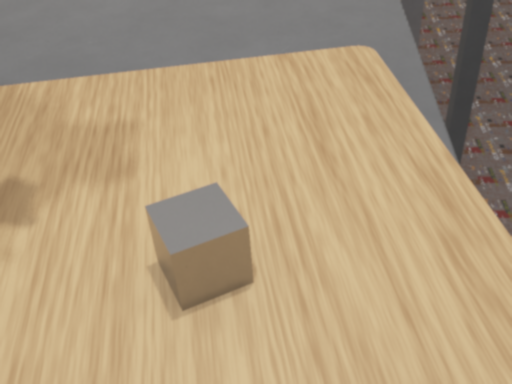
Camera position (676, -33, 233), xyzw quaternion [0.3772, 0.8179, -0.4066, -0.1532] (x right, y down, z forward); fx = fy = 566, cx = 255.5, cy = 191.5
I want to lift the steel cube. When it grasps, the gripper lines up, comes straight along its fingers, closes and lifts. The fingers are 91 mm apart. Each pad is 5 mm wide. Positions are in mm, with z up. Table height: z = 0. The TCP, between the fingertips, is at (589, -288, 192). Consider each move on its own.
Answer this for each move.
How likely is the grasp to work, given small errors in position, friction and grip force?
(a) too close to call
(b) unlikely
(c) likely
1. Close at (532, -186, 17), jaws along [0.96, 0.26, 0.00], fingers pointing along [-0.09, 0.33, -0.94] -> b
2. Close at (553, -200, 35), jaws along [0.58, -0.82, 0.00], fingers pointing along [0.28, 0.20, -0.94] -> b
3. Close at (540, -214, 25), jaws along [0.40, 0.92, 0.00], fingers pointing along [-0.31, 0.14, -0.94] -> c
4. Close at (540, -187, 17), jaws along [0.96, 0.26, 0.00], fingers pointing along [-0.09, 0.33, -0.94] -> b
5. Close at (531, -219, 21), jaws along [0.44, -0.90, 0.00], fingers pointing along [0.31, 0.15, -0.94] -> b
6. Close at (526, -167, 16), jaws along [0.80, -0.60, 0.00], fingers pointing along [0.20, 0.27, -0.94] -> b
